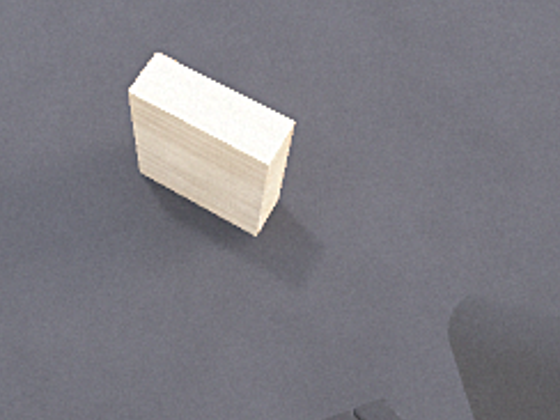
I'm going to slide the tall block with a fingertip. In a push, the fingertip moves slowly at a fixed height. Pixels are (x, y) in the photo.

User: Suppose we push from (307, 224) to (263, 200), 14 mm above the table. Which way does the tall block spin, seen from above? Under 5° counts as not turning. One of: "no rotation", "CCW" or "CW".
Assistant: no rotation
